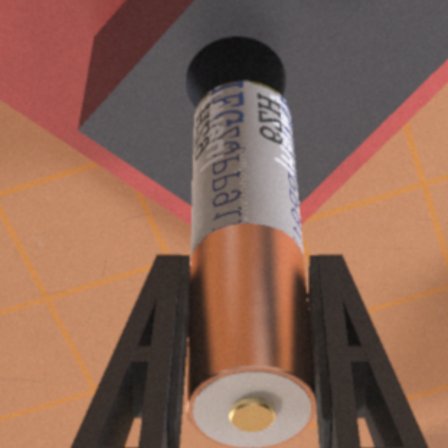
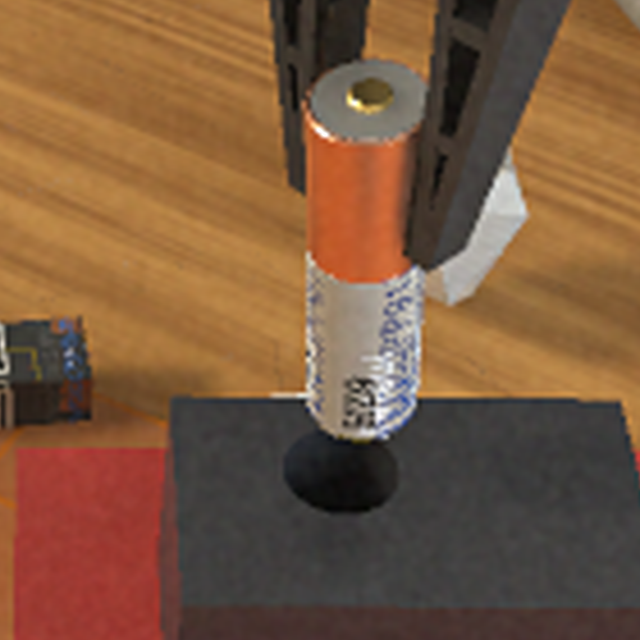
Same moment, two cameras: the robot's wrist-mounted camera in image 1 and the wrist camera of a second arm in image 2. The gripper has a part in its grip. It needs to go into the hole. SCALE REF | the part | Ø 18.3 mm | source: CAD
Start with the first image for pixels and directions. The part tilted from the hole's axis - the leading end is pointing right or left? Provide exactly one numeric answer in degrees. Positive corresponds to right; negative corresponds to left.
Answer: 2

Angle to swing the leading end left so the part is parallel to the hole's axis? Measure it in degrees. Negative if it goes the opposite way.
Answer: 2

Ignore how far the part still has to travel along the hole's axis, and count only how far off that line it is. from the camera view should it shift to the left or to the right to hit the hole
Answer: to the left

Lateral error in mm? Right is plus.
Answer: 0.6 mm

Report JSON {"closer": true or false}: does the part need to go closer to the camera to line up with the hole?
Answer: {"closer": false}

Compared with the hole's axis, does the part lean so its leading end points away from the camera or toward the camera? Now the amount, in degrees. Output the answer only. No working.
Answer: toward, 8 degrees

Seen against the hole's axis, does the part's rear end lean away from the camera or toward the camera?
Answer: away

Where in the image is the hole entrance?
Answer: (235, 81)

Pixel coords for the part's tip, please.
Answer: (242, 118)

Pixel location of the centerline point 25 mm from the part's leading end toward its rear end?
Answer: (245, 210)

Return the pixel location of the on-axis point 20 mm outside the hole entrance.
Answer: (240, 132)

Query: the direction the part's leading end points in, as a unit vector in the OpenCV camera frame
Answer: [-0.03, -0.55, 0.84]

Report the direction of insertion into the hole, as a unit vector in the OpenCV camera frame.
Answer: [-0.05, -0.42, 0.90]

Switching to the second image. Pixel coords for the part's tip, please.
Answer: (361, 400)

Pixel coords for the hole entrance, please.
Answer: (341, 470)

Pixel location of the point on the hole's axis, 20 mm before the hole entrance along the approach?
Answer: (356, 390)

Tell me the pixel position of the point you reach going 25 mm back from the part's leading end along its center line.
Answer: (364, 297)

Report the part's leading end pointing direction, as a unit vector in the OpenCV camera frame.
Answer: [0.12, 0.55, 0.83]

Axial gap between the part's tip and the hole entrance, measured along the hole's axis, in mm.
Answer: 17.2 mm

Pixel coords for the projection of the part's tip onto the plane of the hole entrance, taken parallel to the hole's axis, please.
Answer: (348, 469)

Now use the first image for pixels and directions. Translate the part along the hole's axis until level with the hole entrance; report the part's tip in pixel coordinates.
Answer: (238, 76)

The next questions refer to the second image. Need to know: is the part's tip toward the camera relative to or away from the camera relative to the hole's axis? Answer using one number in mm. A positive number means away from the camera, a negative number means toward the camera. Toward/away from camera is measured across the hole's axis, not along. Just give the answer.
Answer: 0.7

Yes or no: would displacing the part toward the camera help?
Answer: Yes

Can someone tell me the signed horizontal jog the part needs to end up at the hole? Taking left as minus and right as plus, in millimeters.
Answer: -1.1 mm

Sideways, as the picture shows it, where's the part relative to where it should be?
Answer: Too far right
